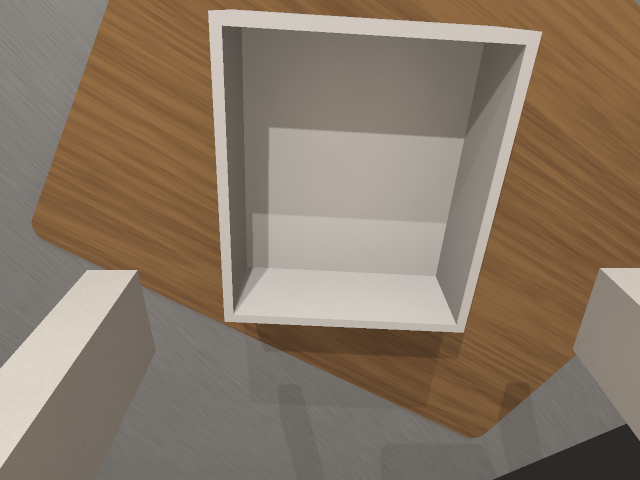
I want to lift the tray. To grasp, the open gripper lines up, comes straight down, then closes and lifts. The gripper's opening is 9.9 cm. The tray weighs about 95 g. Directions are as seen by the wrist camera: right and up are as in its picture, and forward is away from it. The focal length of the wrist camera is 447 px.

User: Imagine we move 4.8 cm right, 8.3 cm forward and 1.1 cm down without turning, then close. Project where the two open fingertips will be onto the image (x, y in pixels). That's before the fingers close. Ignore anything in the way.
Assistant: (341, 303) and (580, 302)

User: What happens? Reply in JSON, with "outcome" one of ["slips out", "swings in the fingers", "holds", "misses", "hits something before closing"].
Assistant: {"outcome": "misses"}
